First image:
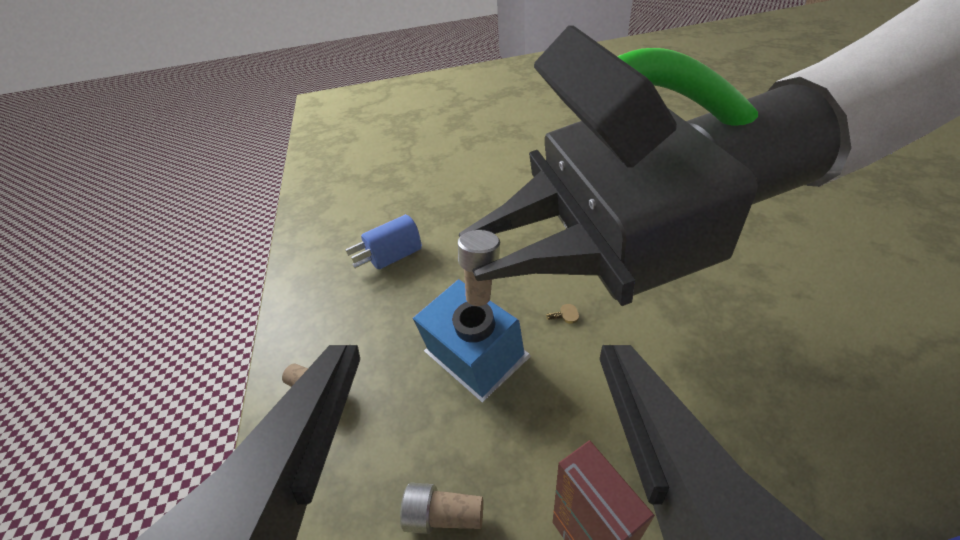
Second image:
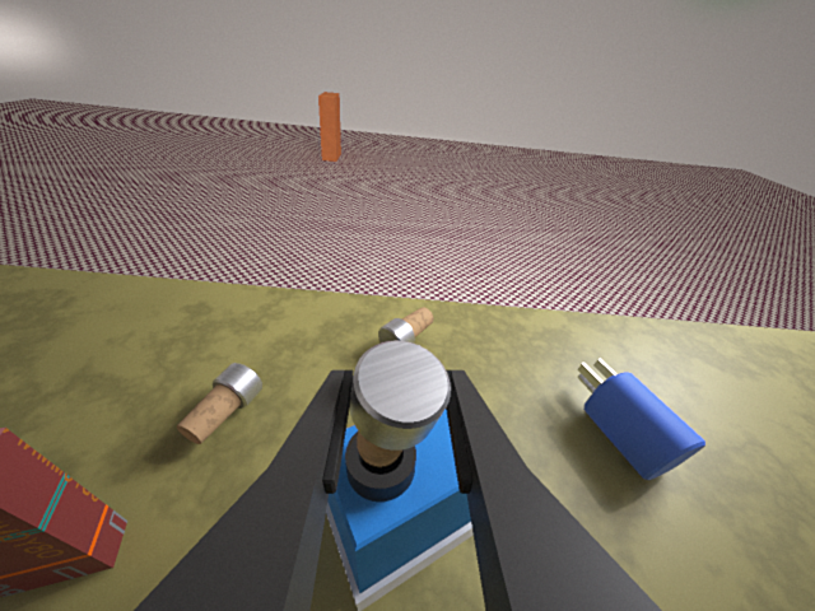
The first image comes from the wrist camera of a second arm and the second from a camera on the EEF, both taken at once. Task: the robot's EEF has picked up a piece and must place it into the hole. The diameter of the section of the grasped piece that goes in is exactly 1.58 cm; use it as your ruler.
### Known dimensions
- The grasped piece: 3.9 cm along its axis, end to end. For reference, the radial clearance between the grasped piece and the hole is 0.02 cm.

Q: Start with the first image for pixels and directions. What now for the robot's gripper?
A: Swing the piece's rear end 12.6 degrees left and 9.5 degrees to the near side, pivoting on its tip. Move the piece 6.1 mm left. Then guide it straight in.
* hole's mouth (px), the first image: (472, 316)
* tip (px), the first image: (478, 298)
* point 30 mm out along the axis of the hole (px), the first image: (462, 284)
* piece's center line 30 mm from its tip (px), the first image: (478, 254)
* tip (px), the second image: (379, 442)
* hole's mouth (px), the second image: (381, 452)
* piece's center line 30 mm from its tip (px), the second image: (396, 397)
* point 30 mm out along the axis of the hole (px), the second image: (381, 394)
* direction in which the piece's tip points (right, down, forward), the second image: [-0.18, 0.66, 0.73]
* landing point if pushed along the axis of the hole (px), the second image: (379, 469)
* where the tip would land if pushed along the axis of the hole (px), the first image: (482, 313)
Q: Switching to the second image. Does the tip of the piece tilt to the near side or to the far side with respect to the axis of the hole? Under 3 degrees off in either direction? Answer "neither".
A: far side
